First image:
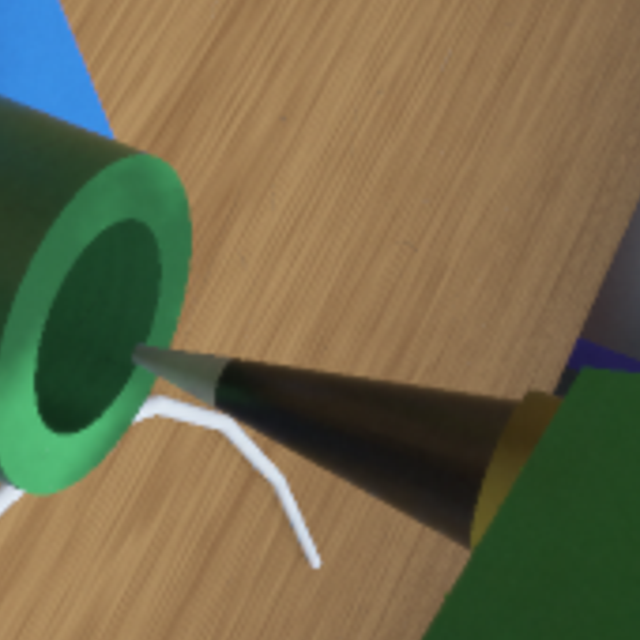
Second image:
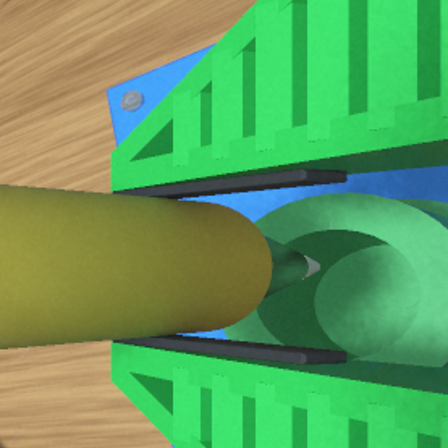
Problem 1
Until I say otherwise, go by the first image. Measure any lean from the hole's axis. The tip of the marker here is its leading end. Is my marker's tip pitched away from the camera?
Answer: Yes.
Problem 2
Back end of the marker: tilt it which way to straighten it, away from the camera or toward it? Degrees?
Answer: Away from the camera, 4°
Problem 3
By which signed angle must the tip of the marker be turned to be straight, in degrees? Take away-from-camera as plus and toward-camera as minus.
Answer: -4°
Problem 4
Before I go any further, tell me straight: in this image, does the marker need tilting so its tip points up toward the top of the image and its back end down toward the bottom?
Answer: Yes
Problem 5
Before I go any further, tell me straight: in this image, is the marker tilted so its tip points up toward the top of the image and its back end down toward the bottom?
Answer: No
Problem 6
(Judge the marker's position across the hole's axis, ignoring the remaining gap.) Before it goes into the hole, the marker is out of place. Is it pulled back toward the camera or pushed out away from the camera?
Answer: Pushed out
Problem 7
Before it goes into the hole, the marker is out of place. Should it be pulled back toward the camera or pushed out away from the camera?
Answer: Pulled back
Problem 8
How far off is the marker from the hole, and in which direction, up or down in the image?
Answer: 0.8 mm down
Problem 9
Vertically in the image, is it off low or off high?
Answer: Low
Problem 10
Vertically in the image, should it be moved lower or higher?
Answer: Higher
